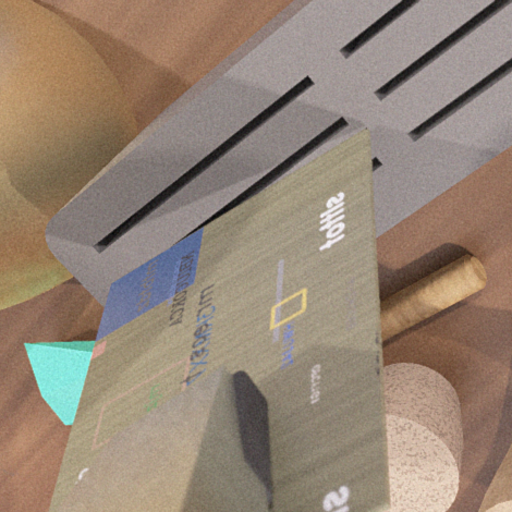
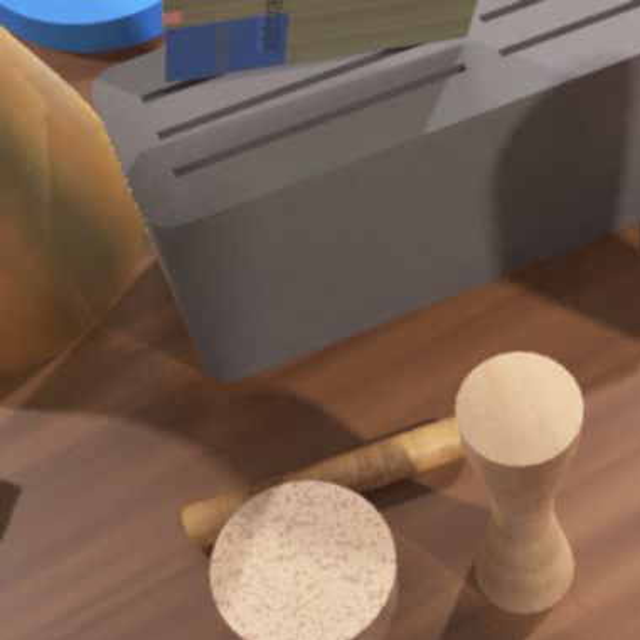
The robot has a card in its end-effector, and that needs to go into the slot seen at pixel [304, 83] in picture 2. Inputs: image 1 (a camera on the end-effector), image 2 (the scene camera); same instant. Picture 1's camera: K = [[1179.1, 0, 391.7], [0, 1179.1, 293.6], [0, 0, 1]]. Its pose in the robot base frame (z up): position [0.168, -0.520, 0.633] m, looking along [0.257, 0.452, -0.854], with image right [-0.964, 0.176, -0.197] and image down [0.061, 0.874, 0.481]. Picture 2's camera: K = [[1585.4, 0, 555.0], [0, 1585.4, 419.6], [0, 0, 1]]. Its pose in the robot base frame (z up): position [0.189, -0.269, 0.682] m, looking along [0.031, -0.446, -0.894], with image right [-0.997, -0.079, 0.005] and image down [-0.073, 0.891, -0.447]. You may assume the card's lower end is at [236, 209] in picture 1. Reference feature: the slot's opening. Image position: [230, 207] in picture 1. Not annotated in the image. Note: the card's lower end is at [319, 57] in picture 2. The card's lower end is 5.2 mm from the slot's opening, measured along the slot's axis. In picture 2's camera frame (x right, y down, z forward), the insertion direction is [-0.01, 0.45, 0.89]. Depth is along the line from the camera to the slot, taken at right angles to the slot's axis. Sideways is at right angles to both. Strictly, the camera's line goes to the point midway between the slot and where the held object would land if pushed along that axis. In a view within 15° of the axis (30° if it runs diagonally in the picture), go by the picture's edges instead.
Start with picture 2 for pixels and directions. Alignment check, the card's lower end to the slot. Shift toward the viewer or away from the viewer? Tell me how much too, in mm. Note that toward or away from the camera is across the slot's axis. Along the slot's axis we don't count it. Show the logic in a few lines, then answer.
Picture 2: tip at [319, 57], slot at [304, 83]
Picture 1: tip at [236, 209], slot at [230, 207]
Let g be the gap along the axis, d the offset away from picture 2's camera, and s the offset to the right in picture 2
s ≈ 3.5 mm
In picture 2 it looks 3.8 mm out along the axis: 0.63 g + 0.77 d - 0.01 s = 3.8
In picture 1 it looks -0.3 mm out along the axis: 0.52 g - 0.37 d - 0.77 s = -0.3
Solving: g = 5.2 mm, d = 0.8 mm
=> 0.8 mm toward
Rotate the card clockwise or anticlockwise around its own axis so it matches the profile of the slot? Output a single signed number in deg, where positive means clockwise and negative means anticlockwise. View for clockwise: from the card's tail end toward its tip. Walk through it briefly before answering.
Across its tip, its midline runs from [173, 80] to [458, 36]
Matched to the slot, that would run from [179, 97] to [452, 20]
So it's rolled about 8° clockwise
=> -8
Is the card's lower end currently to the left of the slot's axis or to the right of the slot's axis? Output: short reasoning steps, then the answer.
Tip at [319, 57], slot at [304, 83]
Gap along the axis ≈ 5.2 mm
Pushed straight in, it lands at [323, 76]
Its miss has a component of 19.9 px to the right
Scale that way ≈ 5.63 px/mm
Offset = 19.9 / 5.63 = 3.5 mm
=> right
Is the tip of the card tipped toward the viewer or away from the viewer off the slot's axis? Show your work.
Tip at [319, 57]
10 mm back along its center line: [324, 27]
If it were straight, that would be at [312, 19]
The difference has a component of 8.8 px toward the viewer
At about 4.59 px/mm, that's 8.8 / 4.59 = 1.9 mm
Its tail end leans asin(1.9 / 10) = 11° that way, so its tip points away from the viewer
=> away
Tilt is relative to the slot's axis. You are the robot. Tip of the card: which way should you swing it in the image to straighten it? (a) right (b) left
a
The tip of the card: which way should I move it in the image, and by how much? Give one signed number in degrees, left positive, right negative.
-9°
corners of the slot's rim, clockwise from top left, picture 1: [127, 279], [339, 118], [347, 126], [134, 287]
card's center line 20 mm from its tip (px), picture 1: [227, 274]
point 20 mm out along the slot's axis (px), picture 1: [191, 259]
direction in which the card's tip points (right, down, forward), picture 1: [-0.04, -0.57, 0.82]
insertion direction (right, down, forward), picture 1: [0.20, -0.48, 0.85]
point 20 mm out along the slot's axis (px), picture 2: [288, 7]
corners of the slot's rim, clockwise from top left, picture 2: [159, 131], [441, 29], [445, 36], [162, 139]
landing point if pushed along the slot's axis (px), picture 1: [245, 196]
